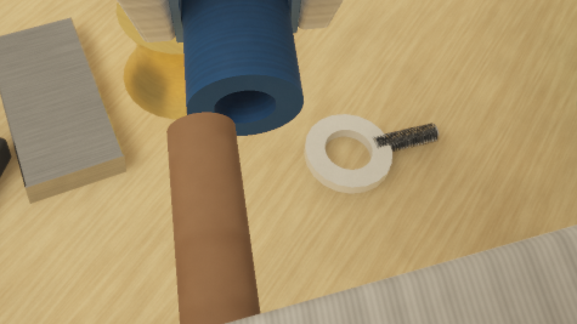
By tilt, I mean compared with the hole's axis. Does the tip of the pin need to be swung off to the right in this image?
Yes.
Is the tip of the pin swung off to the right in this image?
No.
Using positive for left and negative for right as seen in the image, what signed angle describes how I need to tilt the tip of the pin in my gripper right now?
-2.1°
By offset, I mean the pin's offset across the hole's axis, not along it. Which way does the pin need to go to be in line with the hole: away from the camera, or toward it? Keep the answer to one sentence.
It needs to go away from the camera.
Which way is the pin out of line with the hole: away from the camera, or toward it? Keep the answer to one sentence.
It is out of line toward the camera.
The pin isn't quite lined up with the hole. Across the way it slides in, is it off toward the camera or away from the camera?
toward
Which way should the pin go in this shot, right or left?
It should go right.
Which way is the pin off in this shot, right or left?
It's off to the left.
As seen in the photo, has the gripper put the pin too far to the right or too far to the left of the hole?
It has put it too far to the left.
